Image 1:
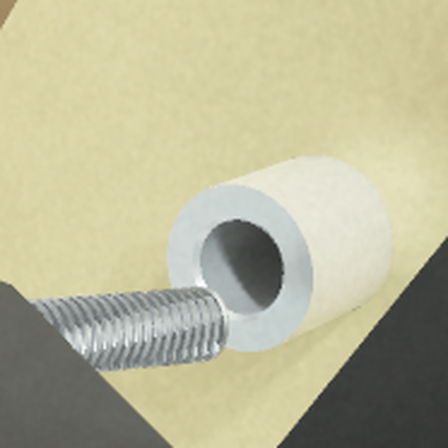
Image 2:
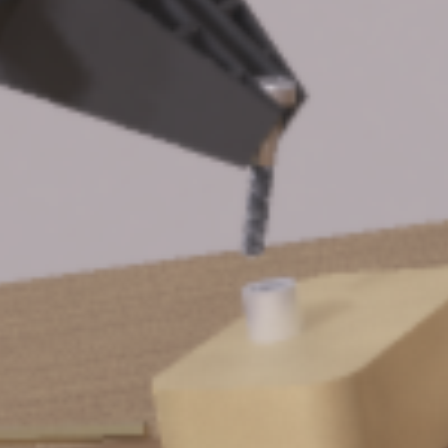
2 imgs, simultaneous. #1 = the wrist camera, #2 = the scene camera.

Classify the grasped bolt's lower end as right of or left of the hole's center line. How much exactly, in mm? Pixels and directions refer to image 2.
2.4 mm left
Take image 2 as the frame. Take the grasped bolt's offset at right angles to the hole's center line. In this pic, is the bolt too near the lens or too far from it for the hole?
Too far
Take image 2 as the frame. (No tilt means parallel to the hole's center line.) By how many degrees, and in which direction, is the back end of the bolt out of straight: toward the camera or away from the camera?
5°, toward the camera
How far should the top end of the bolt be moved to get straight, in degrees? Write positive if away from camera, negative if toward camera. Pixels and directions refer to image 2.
+5°
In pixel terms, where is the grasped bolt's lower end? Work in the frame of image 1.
(205, 323)
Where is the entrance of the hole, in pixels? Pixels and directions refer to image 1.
(238, 268)
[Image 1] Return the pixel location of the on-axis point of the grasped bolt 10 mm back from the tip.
(82, 335)
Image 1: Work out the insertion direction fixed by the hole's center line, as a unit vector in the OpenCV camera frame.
[0.69, -0.29, 0.67]
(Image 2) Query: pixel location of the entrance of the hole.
(269, 286)
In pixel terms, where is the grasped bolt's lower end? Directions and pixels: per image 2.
(251, 253)
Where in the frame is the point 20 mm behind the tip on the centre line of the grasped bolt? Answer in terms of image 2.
(263, 160)
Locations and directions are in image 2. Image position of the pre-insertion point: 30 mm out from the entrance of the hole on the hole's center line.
(244, 144)
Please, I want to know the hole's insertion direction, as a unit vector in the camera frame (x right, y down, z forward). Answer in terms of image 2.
[0.14, 0.96, 0.22]
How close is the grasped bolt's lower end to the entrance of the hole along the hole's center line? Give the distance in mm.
7.0 mm
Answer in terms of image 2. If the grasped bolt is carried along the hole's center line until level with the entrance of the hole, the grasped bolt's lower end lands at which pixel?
(257, 286)
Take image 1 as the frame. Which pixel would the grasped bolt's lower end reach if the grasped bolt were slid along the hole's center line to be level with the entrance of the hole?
(265, 298)
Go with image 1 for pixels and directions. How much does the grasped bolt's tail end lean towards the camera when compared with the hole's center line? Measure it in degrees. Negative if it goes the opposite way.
-10
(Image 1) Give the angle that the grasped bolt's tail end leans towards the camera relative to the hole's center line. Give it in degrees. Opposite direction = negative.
-10
